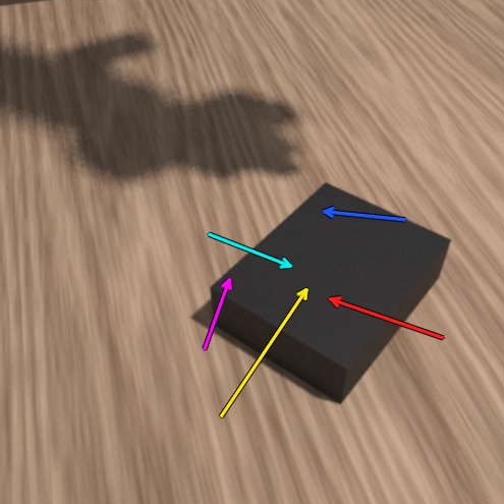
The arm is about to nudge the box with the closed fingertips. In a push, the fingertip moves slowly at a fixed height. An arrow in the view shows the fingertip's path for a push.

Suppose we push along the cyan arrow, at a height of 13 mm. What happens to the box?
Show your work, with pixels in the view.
The push goes from [209, 234] to [290, 265].
In the view, it goes mostly right.
The center of mass is at [332, 282].
The push's line passes through the center of mass.
Pushing right, through the center of mass, slides it with almost no turn.
Answer: It slides along with almost no turn.
